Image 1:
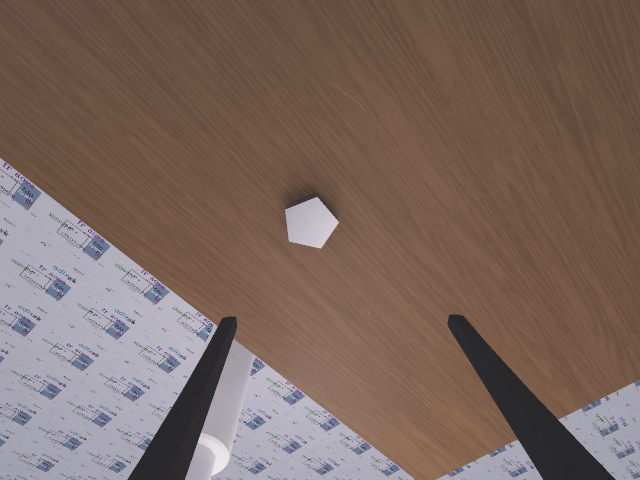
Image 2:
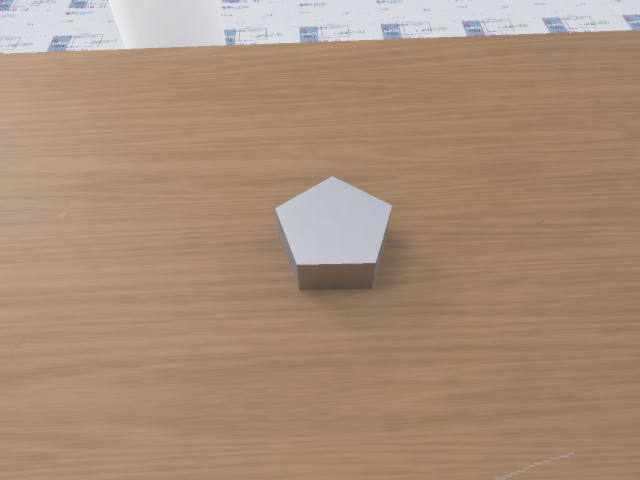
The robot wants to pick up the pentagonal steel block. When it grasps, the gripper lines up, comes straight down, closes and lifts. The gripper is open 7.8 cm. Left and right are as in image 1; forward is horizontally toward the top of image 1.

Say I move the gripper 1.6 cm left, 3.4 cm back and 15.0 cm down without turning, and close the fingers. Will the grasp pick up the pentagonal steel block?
No
